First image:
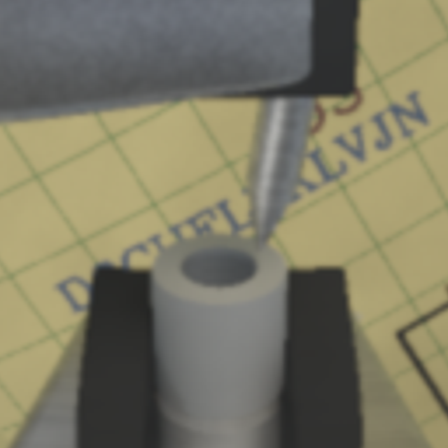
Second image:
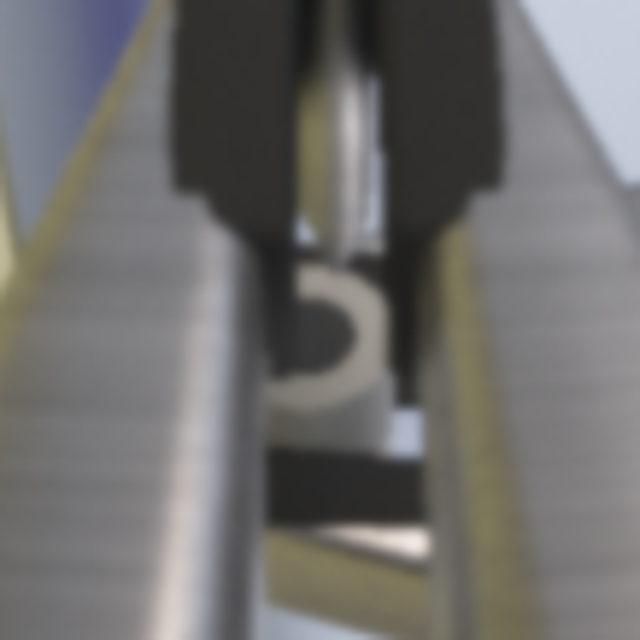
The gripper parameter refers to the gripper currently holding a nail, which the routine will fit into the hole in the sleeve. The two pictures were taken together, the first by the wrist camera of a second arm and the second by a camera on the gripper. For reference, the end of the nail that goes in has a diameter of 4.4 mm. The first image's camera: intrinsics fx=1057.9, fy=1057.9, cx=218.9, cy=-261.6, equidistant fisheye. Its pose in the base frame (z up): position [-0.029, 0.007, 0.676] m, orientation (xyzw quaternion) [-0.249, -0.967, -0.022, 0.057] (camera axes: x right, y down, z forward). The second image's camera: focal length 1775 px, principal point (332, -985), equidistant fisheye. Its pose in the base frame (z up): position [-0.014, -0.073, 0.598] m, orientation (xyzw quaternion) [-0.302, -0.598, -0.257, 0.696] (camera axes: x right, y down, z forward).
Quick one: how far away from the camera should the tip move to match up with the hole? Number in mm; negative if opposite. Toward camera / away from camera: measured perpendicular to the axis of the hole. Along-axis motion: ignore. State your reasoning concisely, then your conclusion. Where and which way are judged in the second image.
The second image: tip at (335, 272), hole at (306, 335)
The first image: tip at (259, 248), hole at (219, 266)
Let g be the gap along the axis, d the offset away from the second image's camera, and s the offset to the right in the second image
s ≈ 2.0 mm
In the second image it looks 4.3 mm out along the axis: 0.49 g + 0.87 d - 0.01 s = 4.3
In the first image it looks 1.5 mm out along the axis: 0.84 g + 0.01 d - 0.55 s = 1.5
Solving: g = 3.1 mm, d = 3.2 mm
Answer: -3.2
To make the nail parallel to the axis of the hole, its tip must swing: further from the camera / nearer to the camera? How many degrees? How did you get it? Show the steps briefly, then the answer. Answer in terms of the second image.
If it were straight, the nail would be seen about 31° from end-on
It's seen about 39° from end-on
Its tail end leans 39 - 31 = 8° further from the camera, so its tip points nearer to the camera
Answer: further, 8°
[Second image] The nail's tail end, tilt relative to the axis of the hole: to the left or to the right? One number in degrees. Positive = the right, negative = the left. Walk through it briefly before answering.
Tip at (335, 272)
20 mm back along its center line: (335, 63)
If it were straight, that would be at (331, 98)
The difference has a component of 4.8 px to the right
At about 17.62 px/mm, that's 4.8 / 17.62 = 0.3 mm
Its tail end leans asin(0.3 / 20) = 1° that way, so its tip points to the left
Answer: +1
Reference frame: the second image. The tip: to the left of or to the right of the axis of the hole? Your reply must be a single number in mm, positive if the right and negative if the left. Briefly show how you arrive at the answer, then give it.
Tip at (335, 272), hole at (306, 335)
Gap along the axis ≈ 3.1 mm
Pushed straight in, it lands at (336, 294)
Its miss has a component of 31.1 px to the right
Scale that way ≈ 15.62 px/mm
Offset = 31.1 / 15.62 = 2.0 mm
Answer: +2.0
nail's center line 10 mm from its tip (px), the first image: (279, 143)
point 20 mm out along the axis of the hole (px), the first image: (219, 51)
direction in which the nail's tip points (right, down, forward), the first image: [-0.14, 0.99, 0.09]
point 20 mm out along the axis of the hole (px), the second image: (298, 172)
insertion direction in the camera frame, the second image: [0.01, 0.95, 0.31]
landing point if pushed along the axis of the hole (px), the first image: (259, 279)
